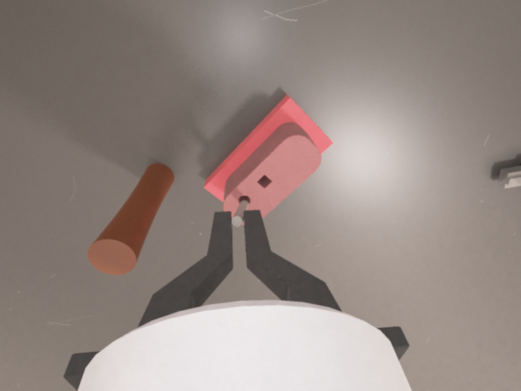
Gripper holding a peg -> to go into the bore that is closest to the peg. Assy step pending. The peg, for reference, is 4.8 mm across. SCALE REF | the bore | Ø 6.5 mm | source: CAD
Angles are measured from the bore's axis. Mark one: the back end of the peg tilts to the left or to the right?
left

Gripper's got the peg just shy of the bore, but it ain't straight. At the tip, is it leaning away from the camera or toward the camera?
Away

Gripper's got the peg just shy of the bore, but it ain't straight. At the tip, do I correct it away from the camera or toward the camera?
Toward
